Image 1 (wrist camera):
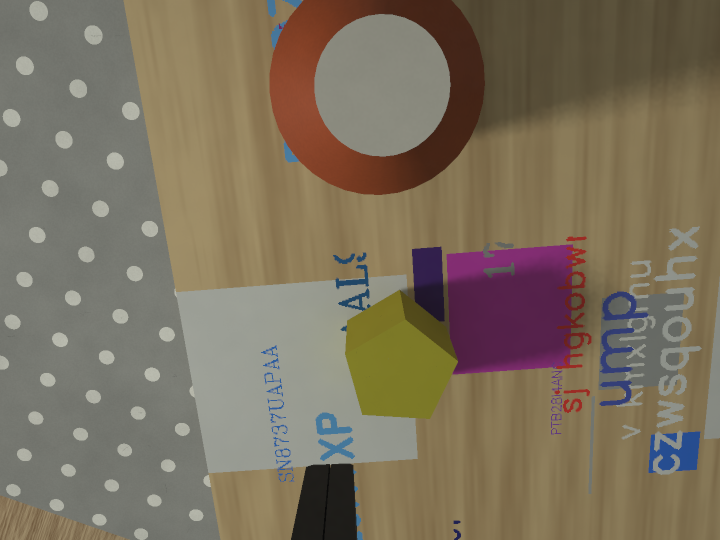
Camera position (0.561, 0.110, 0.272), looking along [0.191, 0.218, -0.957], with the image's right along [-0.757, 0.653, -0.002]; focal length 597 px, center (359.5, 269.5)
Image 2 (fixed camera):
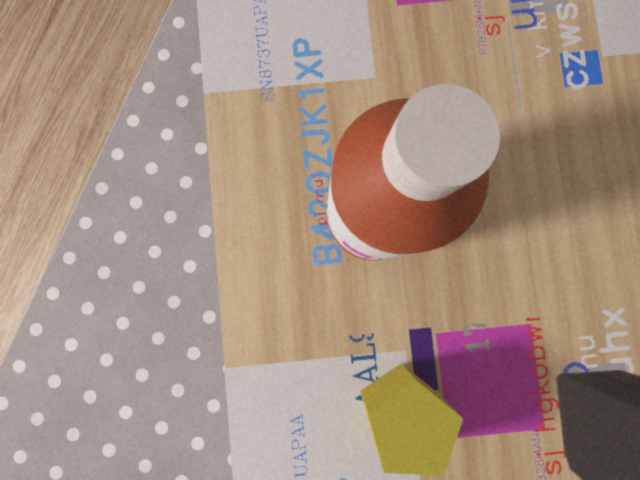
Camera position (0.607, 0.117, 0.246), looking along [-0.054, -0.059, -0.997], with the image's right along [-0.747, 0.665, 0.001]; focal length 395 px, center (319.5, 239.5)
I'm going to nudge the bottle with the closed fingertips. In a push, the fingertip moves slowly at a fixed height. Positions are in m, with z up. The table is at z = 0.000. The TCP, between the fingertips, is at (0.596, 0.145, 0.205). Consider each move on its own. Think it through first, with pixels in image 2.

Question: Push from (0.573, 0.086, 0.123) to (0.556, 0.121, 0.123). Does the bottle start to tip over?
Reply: Center of mass: (390, 195)
Path: (334, 129) to (448, 173)
The push is 0.123 m up, and the edge of the base is 0.029 m past the center of mass.
Tipping takes table friction over about 0.2, and most tables have more.
Answer: Yes

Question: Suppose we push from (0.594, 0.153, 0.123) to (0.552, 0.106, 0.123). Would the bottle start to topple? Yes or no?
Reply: Center of mass: (390, 195)
Path: (428, 331) to (426, 131)
The push is 0.123 m up, and the edge of the base is 0.029 m past the center of mass.
Tipping takes table friction over about 0.2, and most tables have more.
Answer: Yes

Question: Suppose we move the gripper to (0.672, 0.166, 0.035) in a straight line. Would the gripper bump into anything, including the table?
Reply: Path of the gripper's tip: (583, 412) to (288, 428)
Height above the table: 0.205 m to 0.035 m
Nothing is in the way.
Answer: No
